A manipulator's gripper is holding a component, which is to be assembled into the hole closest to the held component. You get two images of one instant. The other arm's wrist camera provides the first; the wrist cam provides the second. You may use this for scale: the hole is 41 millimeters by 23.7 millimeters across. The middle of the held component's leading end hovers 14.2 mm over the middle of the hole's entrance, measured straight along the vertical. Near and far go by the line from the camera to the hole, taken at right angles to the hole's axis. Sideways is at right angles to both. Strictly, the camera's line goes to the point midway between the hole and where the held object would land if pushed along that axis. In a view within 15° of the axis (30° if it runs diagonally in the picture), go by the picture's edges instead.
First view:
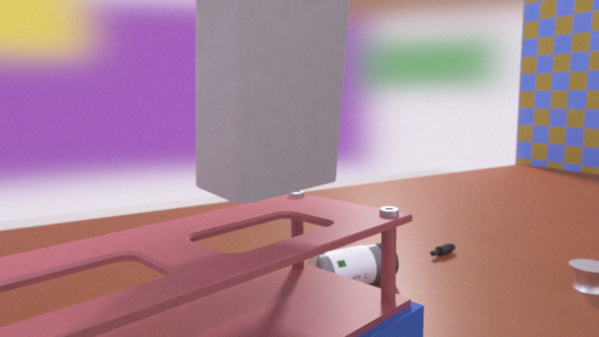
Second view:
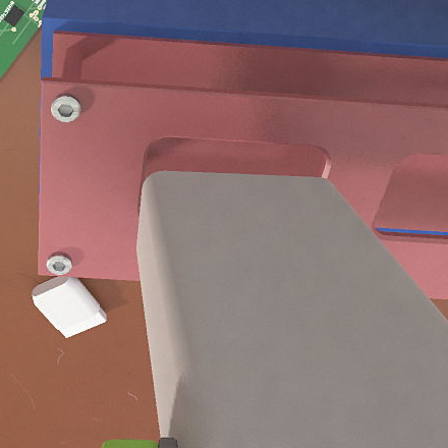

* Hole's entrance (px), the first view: [263, 229]
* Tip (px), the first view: [269, 182]
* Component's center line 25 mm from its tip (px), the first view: [272, 98]
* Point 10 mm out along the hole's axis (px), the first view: [262, 196]
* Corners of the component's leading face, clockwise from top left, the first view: [190, 184], [290, 164], [341, 180], [240, 205]
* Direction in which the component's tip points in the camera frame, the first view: [-0.05, 0.97, 0.25]
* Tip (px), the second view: [233, 222]
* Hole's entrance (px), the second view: [231, 187]
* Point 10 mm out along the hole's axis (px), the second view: [240, 213]
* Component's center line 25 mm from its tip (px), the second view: [267, 299]
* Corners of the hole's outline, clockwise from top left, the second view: [150, 137], [332, 149], [305, 232], [139, 222]
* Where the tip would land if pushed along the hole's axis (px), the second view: [222, 184]
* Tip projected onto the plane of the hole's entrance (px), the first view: [270, 227]
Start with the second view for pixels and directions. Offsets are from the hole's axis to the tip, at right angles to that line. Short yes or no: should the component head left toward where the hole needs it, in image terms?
No
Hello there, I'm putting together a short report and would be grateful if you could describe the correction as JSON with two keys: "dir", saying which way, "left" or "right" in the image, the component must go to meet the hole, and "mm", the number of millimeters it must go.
{"dir": "right", "mm": 1.9}
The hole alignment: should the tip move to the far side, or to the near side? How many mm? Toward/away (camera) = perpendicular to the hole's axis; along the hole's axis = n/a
1.5 mm to the far side
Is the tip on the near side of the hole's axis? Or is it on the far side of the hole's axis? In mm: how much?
1.5 mm to the near side
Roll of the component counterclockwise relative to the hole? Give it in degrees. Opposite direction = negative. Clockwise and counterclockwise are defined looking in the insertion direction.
0.8
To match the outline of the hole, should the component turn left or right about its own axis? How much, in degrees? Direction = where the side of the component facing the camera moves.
0.8° right
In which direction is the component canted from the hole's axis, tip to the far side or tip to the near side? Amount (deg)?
6.0° to the far side
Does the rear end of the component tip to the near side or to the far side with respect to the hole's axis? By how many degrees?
6.0° to the near side
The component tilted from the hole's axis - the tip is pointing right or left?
Left
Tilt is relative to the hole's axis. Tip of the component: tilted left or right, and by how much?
Left by 3.9°
